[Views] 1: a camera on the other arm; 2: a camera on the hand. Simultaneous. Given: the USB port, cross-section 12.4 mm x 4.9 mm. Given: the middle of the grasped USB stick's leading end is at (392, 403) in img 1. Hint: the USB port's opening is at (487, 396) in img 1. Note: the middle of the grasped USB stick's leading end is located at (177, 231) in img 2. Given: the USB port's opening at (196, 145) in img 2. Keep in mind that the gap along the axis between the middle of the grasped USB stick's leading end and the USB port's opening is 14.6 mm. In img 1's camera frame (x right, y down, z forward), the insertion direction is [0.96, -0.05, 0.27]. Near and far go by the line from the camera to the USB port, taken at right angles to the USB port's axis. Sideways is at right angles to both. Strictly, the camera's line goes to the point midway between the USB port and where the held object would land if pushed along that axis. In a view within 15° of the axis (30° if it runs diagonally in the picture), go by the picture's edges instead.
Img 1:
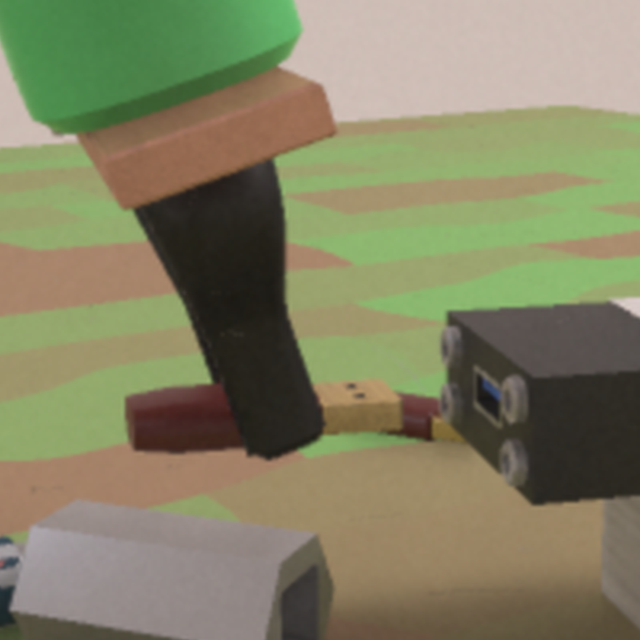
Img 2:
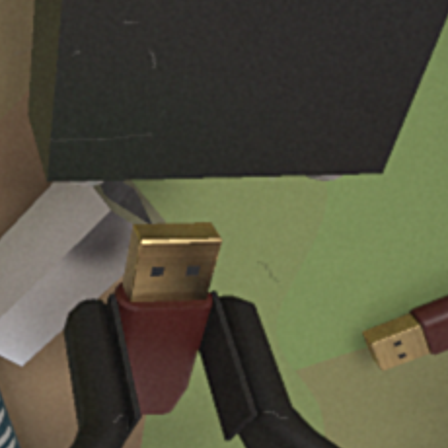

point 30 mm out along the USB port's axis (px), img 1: (288, 411)
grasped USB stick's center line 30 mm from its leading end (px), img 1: (187, 418)
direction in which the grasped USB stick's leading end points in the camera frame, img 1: [0.96, -0.05, 0.27]
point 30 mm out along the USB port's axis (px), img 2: (159, 308)
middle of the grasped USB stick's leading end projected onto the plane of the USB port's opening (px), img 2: (196, 145)
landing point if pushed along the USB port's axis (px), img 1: (487, 396)
